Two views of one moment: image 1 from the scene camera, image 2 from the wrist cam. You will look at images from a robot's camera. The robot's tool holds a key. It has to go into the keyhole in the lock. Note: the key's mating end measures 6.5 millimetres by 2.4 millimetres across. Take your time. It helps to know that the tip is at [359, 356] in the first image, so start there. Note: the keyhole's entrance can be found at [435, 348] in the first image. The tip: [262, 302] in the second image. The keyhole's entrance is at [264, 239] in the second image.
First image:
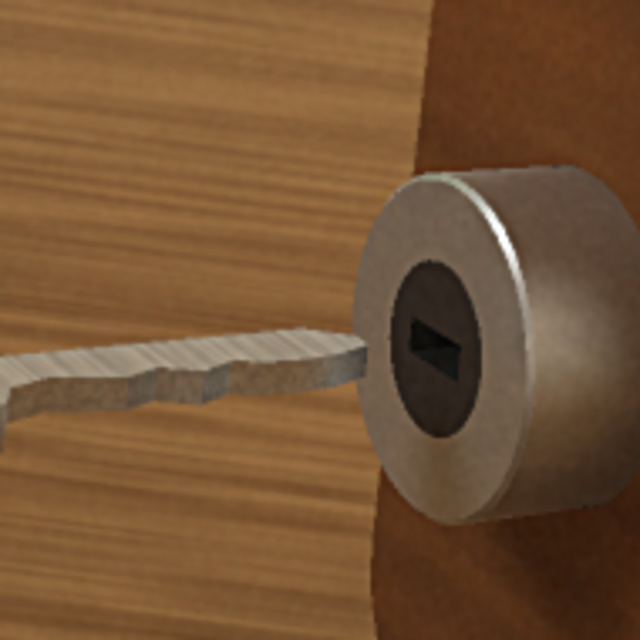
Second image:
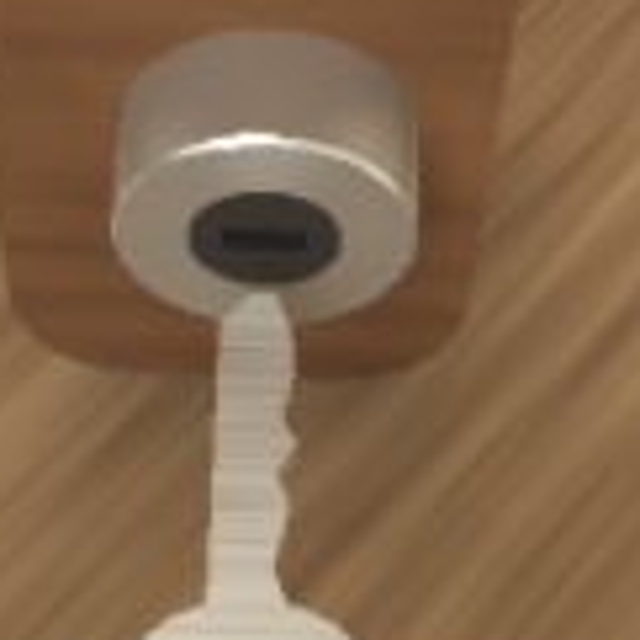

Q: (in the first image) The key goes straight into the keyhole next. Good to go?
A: Yes. It's lined up and straight, so push it straight in.
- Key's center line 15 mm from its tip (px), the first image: [163, 375]
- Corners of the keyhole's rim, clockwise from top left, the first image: [413, 315], [461, 346], [457, 382], [409, 351]
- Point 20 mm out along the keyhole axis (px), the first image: [177, 374]
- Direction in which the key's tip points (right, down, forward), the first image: [0.81, 0.02, 0.59]
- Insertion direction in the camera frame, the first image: [0.81, 0.02, 0.59]
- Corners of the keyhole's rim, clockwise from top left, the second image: [222, 228], [307, 231], [306, 251], [222, 248]
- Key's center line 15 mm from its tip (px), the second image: [256, 467]
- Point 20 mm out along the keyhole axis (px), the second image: [257, 454]
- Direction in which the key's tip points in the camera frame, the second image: [0.03, -0.84, 0.55]
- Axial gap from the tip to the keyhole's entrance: 6 mm
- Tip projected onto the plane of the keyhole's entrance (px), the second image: [264, 239]
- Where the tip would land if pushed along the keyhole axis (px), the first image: [435, 348]
